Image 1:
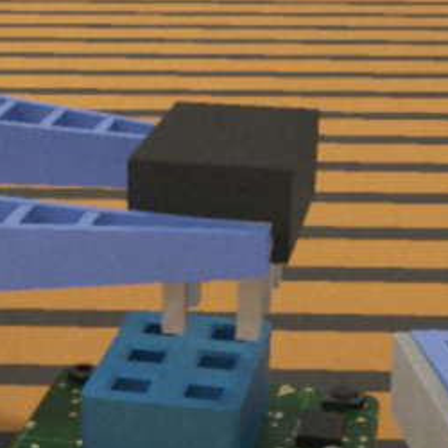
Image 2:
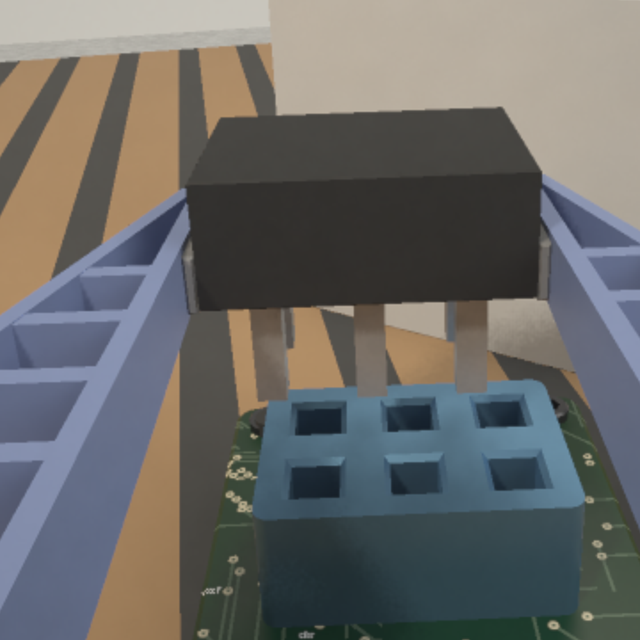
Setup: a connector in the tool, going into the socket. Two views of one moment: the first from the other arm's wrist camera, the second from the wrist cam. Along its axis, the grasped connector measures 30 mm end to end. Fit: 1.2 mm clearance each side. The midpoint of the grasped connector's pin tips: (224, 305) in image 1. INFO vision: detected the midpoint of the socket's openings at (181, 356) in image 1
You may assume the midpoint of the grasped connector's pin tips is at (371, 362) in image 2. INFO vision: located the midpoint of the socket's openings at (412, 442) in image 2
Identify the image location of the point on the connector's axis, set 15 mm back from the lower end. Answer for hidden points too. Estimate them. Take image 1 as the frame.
(226, 220)
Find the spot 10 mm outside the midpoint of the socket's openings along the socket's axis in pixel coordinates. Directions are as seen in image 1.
(182, 301)
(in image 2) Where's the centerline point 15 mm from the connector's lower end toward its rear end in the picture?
(367, 256)
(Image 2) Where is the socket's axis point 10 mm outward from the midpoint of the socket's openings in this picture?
(411, 373)
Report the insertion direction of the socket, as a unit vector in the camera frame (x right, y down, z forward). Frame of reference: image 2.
[0.03, 0.93, 0.36]
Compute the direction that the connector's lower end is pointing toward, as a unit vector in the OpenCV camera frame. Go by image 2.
[0.03, 0.93, 0.36]
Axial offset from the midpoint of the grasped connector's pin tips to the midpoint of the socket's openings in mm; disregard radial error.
8 mm
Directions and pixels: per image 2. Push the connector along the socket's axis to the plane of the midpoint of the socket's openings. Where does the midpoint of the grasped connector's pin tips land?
(373, 414)
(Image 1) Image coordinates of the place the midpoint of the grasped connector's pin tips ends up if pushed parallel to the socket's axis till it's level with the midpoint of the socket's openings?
(222, 348)
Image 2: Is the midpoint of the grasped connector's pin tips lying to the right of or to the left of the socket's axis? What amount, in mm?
5 mm left
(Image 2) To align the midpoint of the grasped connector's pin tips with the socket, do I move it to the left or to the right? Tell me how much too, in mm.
5 mm right
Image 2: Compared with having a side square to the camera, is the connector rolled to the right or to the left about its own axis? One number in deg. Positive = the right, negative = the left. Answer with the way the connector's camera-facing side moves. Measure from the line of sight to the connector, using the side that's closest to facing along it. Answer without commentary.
0
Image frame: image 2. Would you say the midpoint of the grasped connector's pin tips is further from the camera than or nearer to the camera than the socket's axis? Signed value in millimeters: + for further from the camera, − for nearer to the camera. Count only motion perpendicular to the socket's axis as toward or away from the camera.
6
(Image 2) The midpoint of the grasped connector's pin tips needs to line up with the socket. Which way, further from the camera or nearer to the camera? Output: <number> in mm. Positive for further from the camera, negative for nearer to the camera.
-6
